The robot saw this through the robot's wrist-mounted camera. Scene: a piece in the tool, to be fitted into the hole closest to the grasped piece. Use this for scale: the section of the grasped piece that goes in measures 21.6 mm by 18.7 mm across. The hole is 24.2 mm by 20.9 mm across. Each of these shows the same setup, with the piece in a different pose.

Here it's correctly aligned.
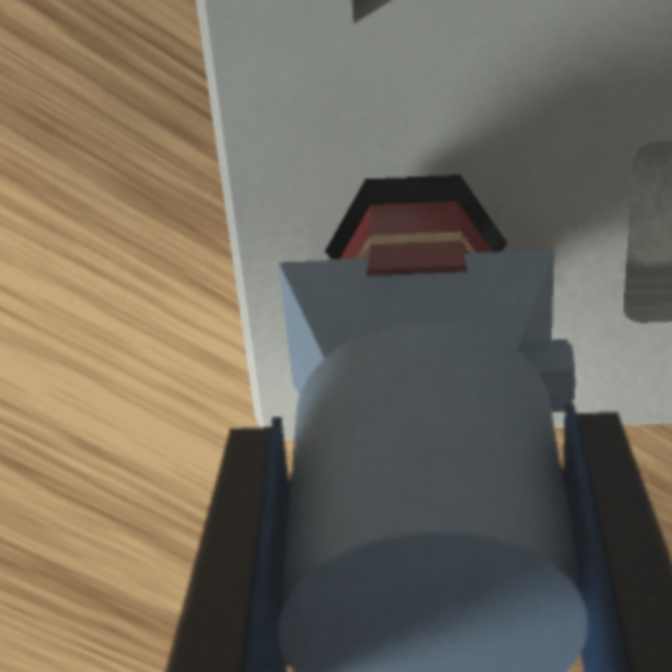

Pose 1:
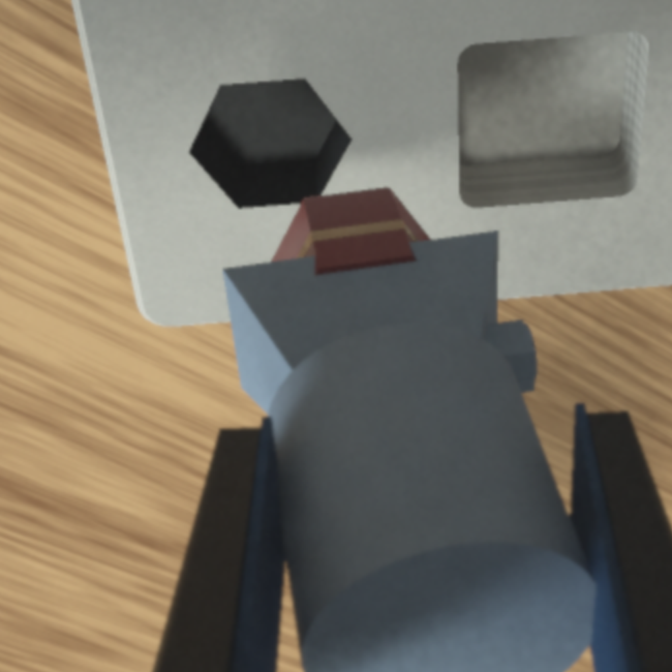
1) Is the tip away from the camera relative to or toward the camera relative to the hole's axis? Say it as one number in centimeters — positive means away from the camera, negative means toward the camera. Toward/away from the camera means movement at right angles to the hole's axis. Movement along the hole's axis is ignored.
-0.3

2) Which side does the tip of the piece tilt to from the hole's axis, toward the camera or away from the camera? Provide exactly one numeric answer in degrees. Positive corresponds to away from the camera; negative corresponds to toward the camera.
0.1

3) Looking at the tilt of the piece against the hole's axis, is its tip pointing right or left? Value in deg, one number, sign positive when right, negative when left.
-5.6

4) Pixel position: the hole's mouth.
(270, 145)

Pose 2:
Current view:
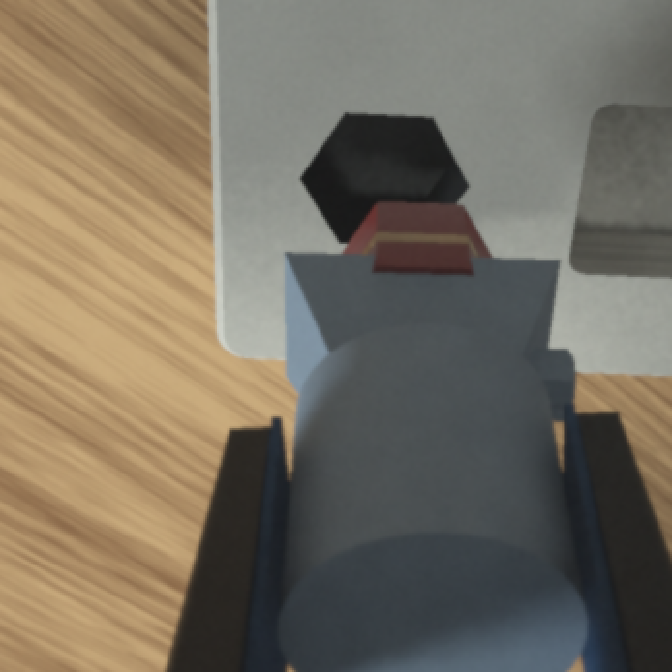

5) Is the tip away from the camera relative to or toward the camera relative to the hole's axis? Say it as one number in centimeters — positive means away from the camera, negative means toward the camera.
0.1

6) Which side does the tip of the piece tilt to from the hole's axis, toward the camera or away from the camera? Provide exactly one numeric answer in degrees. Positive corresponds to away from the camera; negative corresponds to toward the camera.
0.0

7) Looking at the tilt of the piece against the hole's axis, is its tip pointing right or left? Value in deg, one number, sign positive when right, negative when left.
0.0

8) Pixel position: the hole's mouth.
(384, 182)
